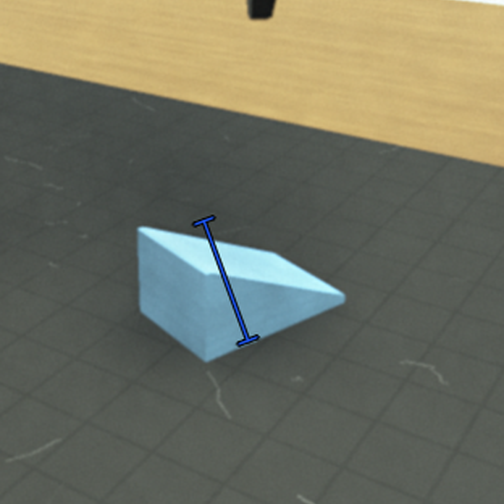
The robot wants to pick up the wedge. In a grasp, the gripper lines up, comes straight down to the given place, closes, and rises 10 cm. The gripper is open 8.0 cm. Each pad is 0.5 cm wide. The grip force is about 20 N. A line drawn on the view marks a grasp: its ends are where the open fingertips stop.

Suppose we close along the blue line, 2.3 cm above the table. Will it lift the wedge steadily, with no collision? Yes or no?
No
